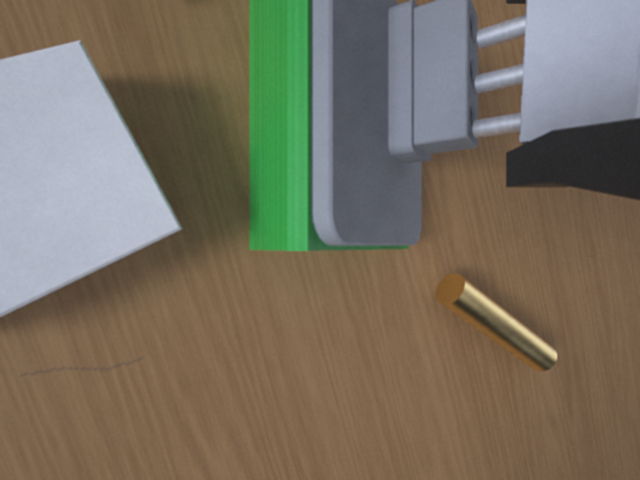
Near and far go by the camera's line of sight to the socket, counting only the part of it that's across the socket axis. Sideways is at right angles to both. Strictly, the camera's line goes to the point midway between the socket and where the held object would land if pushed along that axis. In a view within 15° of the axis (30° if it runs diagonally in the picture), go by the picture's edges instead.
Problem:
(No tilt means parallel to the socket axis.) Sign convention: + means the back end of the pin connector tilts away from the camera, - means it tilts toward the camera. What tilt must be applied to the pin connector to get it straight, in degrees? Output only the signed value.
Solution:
+10.6
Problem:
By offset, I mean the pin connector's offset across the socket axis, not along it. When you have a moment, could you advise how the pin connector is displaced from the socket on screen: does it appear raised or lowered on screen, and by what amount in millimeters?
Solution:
Lowered, 3 mm
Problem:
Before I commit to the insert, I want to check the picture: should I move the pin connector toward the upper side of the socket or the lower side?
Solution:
Move it toward the upper side in the picture.
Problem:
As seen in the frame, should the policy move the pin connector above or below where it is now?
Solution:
Above
